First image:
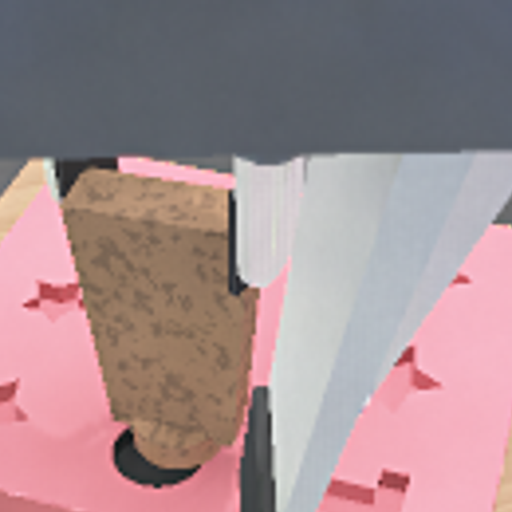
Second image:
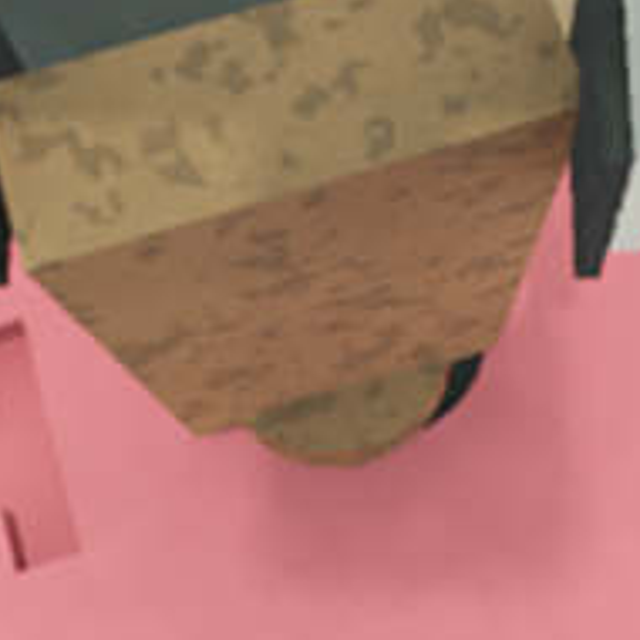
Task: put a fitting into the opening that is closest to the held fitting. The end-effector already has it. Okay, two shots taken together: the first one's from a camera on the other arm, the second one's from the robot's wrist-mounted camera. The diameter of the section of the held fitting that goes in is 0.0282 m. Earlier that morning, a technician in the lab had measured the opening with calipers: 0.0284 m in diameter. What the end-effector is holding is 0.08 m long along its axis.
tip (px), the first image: [180, 435]
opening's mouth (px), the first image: [158, 452]
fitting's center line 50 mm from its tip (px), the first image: [171, 303]
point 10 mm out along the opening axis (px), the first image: [157, 429]
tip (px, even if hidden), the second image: [335, 358]
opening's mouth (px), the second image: [376, 329]
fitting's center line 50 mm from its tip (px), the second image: [308, 222]
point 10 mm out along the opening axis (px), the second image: [372, 310]
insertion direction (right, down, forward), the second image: [0.04, 0.30, 0.95]
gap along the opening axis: 5.9 mm
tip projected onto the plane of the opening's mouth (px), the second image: [339, 368]
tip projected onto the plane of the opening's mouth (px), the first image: [180, 449]
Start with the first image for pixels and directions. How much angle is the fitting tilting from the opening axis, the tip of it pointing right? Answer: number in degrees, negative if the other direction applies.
3
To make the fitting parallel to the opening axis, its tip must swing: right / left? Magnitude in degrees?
left, 3°
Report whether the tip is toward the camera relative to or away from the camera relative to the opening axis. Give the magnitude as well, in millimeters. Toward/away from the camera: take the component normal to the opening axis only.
away, 1.1 mm
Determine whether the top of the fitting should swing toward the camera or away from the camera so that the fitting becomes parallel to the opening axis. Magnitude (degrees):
away, 1°
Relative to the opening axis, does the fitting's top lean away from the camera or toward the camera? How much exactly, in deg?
toward, 1°
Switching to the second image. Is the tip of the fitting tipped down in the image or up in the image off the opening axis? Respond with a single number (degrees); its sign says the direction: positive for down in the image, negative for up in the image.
3
